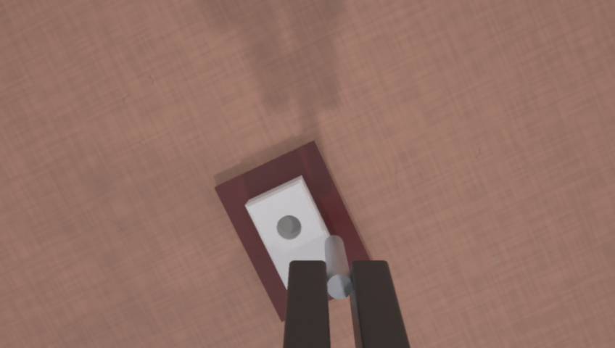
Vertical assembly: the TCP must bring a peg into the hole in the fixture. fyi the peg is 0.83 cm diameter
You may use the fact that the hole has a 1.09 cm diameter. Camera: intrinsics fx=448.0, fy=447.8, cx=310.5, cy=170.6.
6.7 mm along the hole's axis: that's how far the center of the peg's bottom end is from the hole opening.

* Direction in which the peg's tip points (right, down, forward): [0.01, -0.12, 0.99]
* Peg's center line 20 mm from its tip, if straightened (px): (336, 258)
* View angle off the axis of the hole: 14.1 deg
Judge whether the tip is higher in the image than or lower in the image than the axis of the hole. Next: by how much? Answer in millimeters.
6 mm lower
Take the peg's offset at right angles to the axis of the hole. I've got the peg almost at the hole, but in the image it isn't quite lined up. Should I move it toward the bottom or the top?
top
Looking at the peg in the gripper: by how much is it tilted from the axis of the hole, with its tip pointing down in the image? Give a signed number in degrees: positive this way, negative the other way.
0.0
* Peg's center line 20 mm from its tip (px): (335, 258)
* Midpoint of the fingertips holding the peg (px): (337, 278)
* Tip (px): (333, 244)
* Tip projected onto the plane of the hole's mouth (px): (333, 240)
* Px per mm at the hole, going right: 2.2
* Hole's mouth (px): (288, 227)
